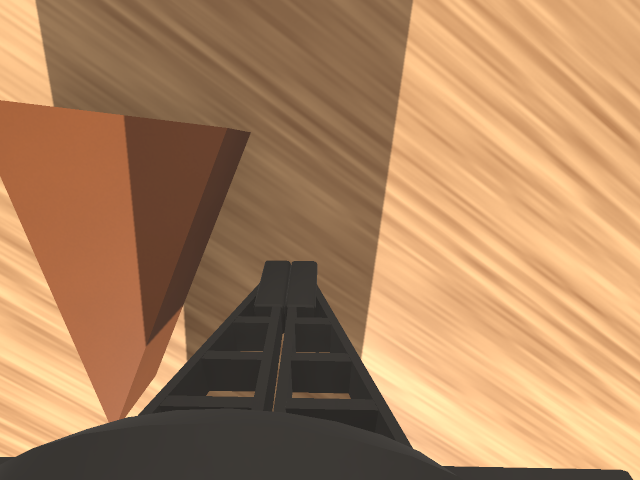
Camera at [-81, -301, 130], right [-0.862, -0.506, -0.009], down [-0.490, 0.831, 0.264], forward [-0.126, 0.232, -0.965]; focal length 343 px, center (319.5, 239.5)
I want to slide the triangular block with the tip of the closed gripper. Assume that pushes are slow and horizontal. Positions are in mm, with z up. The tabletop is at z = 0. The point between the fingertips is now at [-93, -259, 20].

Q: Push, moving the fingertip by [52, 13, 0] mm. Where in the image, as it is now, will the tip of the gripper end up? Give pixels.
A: [134, 231]

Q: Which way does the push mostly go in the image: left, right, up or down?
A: left

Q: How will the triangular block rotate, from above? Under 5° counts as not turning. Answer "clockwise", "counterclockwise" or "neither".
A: neither
